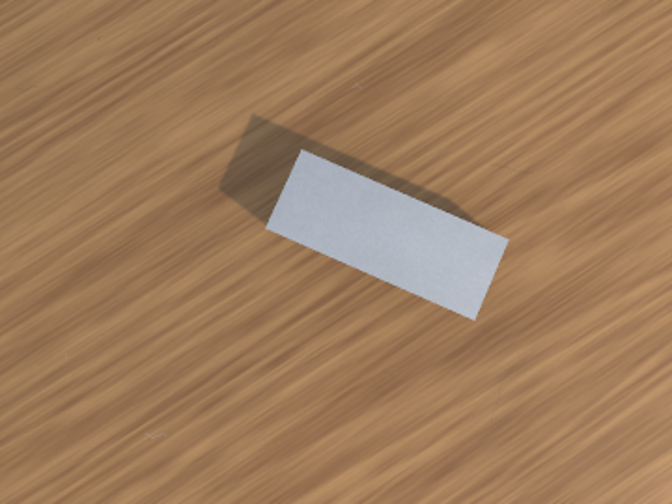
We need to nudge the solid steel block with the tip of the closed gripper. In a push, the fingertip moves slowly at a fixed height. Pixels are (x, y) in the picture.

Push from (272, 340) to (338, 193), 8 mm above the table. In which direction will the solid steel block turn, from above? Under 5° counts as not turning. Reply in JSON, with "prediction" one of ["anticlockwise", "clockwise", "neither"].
{"prediction": "clockwise"}
